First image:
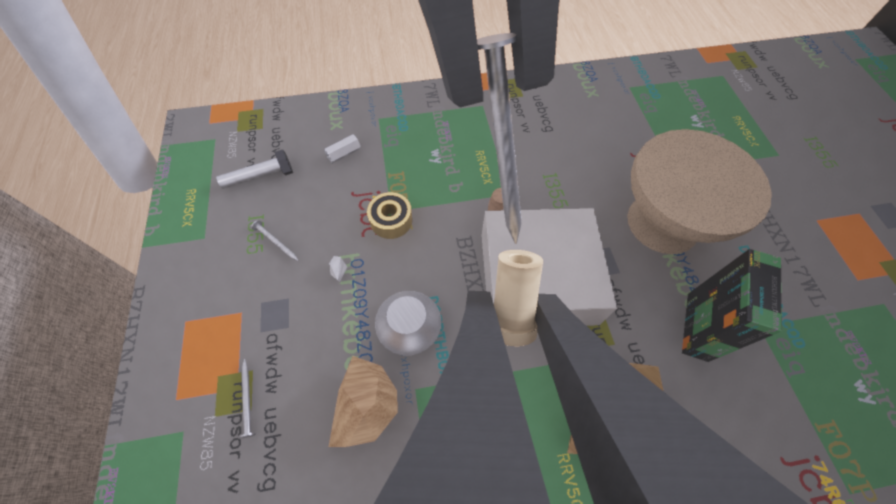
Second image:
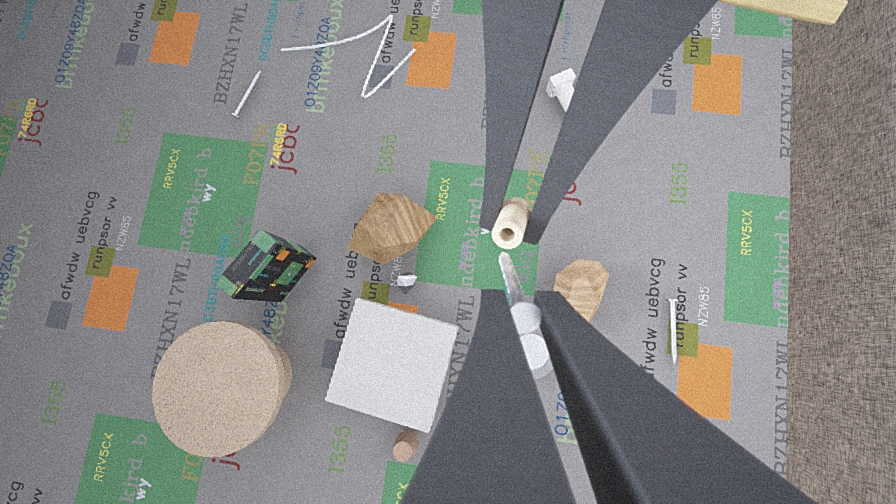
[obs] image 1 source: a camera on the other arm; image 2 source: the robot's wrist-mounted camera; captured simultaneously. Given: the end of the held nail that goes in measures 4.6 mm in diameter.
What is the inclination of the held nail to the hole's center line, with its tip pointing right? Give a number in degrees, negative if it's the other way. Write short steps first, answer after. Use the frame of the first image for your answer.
Tip at (515, 243)
50 mm back along its center line: (495, 61)
If it were straight, that would be at (538, 54)
The difference has a component of 39.4 px left
At about 4.3 px/mm, that's 39.4 / 4.3 = 9.2 mm
Its back end leans asin(9.2 / 50) = 11° that way, so its tip points right
Answer: 11
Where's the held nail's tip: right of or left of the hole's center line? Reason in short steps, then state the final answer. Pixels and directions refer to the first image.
Tip at (515, 243), hole at (520, 258)
Gap along the axis ≈ 1.5 mm
Pushed straight in, it lands at (515, 248)
Its miss has a component of 6.8 px left
Scale that way ≈ 3.55 px/mm
Offset = 6.8 / 3.55 = 1.9 mm
Answer: Left
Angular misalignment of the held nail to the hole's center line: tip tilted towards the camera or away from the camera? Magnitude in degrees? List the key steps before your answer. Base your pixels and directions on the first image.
If it were straight, the held nail would be seen about 68° from end-on
It's seen about 55° from end-on
Its back end leans 68 - 55 = 13° towards the camera, so its tip points away from the camera
Answer: Away, 13 deg
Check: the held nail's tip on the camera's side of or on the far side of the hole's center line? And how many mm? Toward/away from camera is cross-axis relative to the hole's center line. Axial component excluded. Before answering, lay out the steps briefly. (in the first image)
The first image: tip at (515, 243), hole at (520, 258)
The second image: tip at (502, 252), hole at (507, 235)
Let g be the gap along the axis, d the offset away from the first image's camera, and s the offset to the right in the first image
s ≈ -1.9 mm
In the first image it looks 4.3 mm out along the axis: 0.92 g + 0.4 d = 4.3
In the second image it looks 7.3 mm out along the axis: 0.45 g + 0.88 d - 0.14 s = 7.3
Solving: g = 1.5 mm, d = 7.2 mm
Answer: Far side, 7.2 mm
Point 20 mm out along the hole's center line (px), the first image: (529, 188)
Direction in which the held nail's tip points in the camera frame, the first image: [0.18, 0.80, 0.57]
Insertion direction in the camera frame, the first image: [-0.05, 0.92, 0.40]
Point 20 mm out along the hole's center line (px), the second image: (498, 258)
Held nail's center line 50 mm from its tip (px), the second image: (521, 310)
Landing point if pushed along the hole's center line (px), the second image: (503, 250)
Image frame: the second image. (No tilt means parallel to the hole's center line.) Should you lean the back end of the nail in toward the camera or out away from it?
away
